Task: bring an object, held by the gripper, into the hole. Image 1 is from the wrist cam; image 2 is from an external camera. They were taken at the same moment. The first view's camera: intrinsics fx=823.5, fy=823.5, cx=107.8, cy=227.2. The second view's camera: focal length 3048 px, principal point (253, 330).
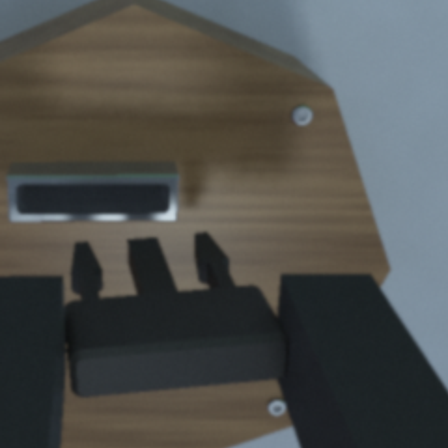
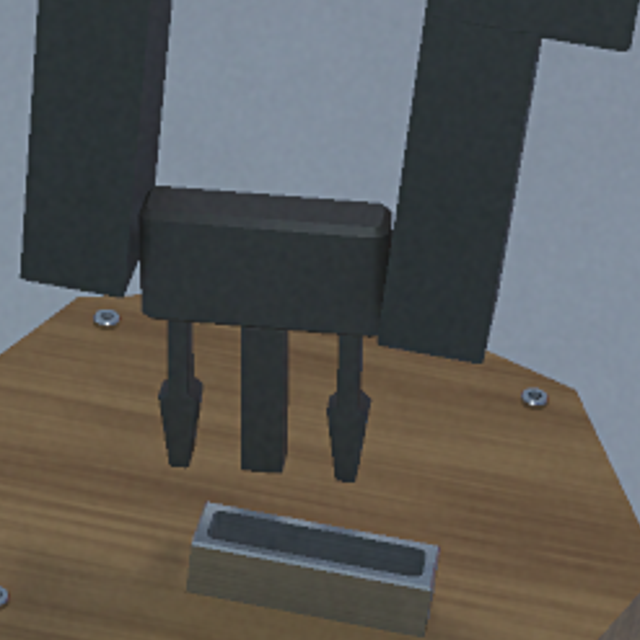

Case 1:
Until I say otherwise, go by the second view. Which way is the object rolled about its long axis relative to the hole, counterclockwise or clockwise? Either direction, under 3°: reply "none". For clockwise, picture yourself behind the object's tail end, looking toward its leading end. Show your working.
Across its leading end, its midline runs from (171, 455) to (357, 472)
Matched to the hole, that would run from (172, 453) to (357, 473)
So it's rolled about 2° counterclockwise
Final answer: none
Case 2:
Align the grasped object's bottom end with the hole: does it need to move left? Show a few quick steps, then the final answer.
Leading end at (264, 463), hole at (316, 543)
Gap along the axis ≈ 5.5 mm
Pushed straight in, it lands at (260, 494)
Its miss has a component of 62.0 px left
Scale that way ≈ 7.31 px/mm
Offset = 62.0 / 7.31 = 8.5 mm
Final answer: no
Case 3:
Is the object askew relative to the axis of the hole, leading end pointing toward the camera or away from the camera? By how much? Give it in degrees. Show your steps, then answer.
Leading end at (264, 463)
30 mm back along its center line: (265, 279)
If it were straight, that would be at (285, 285)
The difference has a component of 4.7 px away from the camera
At about 4.31 px/mm, that's 4.7 / 4.31 = 1.1 mm
Its tail end leans asin(1.1 / 30) = 2° that way, so its leading end points toward the camera
Final answer: toward, 2°
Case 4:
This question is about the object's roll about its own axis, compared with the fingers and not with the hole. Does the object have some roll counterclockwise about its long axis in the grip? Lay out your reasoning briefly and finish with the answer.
Across its leading end, its midline runs from (171, 455) to (357, 472)
Square in the fingers, that would run from (172, 453) to (357, 473)
So it's rolled about 2° counterclockwise
Final answer: yes
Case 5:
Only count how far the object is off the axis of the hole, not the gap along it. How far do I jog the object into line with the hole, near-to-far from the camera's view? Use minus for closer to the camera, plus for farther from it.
-9.1 mm
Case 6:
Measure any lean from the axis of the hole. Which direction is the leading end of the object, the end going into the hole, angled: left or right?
right
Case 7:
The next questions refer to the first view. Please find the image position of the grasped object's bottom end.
(142, 249)
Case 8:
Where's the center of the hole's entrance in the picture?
(93, 199)
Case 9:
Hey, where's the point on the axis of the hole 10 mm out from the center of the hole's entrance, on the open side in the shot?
(92, 218)
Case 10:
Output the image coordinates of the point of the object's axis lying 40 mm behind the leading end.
(180, 364)
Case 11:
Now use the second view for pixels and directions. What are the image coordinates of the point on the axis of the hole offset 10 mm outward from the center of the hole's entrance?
(324, 486)
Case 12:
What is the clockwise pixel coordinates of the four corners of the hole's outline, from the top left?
(214, 509), (428, 549), (421, 578), (205, 537)
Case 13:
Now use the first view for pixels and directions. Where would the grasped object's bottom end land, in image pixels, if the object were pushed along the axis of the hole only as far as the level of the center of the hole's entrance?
(140, 238)
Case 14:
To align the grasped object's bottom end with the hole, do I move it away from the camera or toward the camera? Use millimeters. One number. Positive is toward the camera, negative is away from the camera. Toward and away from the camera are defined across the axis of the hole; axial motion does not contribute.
8.6
